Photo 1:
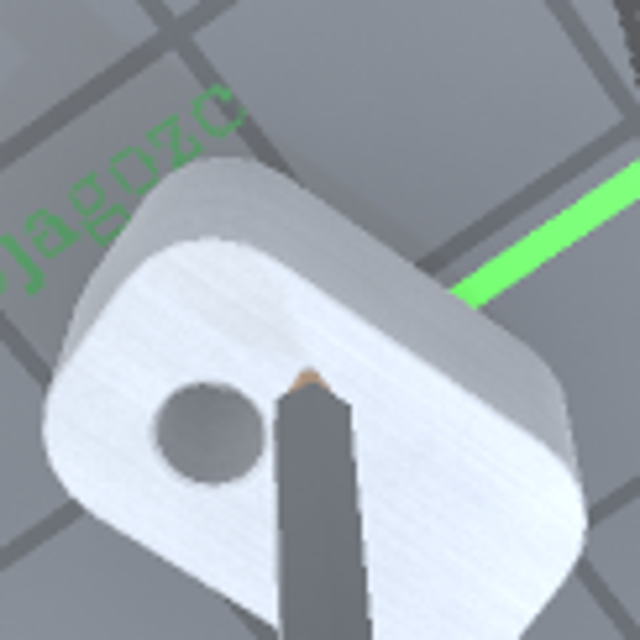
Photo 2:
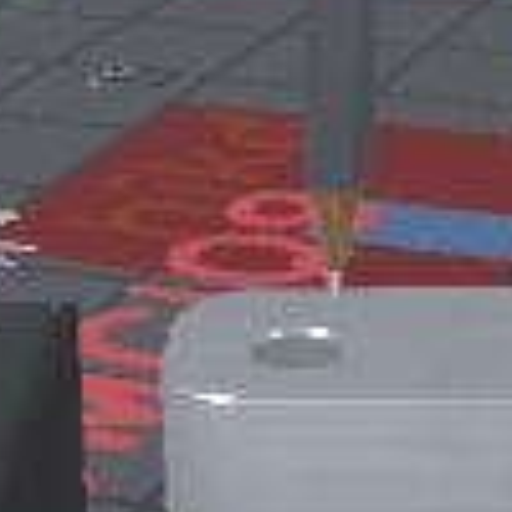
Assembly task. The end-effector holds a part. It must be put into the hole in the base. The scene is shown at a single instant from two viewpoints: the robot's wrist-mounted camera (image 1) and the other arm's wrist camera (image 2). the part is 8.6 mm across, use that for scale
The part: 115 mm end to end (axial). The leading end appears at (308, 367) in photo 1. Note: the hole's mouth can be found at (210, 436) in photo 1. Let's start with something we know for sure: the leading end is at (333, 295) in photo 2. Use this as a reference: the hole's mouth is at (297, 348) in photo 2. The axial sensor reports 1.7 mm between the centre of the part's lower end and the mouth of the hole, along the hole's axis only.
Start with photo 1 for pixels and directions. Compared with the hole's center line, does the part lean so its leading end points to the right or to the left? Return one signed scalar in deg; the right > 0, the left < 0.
-3
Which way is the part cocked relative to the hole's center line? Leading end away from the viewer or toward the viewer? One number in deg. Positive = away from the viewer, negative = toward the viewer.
-1
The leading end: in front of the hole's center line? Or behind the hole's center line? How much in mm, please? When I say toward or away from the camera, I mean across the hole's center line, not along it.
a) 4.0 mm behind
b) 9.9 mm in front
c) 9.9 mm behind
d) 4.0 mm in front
b
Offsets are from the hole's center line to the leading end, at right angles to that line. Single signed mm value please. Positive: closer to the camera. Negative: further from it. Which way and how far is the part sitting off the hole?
9.9
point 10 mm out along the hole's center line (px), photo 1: (205, 469)
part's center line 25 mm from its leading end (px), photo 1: (313, 455)
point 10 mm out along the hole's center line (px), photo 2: (294, 273)
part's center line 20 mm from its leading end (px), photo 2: (337, 148)
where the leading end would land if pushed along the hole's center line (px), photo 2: (333, 308)
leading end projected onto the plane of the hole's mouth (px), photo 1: (308, 362)
